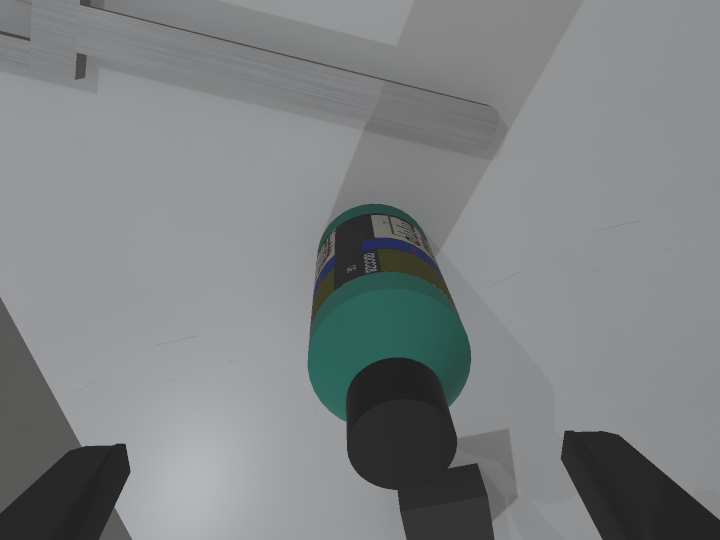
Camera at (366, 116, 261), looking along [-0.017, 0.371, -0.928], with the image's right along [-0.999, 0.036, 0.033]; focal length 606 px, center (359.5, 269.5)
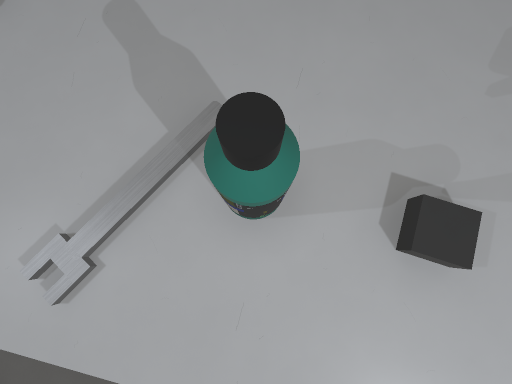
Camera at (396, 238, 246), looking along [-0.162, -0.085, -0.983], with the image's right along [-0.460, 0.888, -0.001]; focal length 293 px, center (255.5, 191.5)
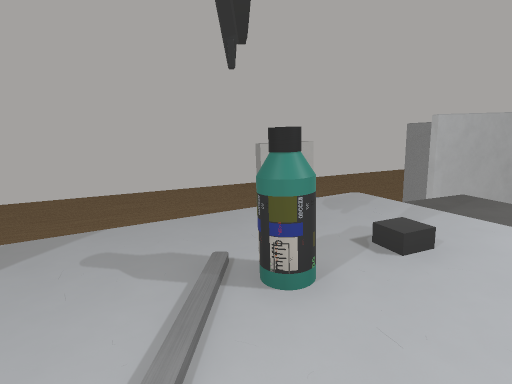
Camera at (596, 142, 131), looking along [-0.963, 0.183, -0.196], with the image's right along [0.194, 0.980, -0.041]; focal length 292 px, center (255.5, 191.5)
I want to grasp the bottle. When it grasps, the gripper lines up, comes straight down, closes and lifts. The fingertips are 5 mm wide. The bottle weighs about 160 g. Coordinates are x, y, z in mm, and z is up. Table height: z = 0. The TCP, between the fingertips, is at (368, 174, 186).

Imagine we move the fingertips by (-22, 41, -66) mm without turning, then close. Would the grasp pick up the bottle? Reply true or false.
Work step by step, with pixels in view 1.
Open fingertips: (311, 417) and (545, 410)
Their height above the table: 121 mm
Way in: clear.
The fingers overlap it by 15 mm from their tips.
Width at the pads: 29 mm
Once gripped, the pads press on it head-on.
Weight: about 160 g
Center of mass: (381, 312), 1 mm horizontally from the middle of where it's gripped
The pads can hold that.
Answer: true

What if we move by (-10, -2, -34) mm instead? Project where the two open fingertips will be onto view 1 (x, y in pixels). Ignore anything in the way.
(230, 333) and (552, 325)
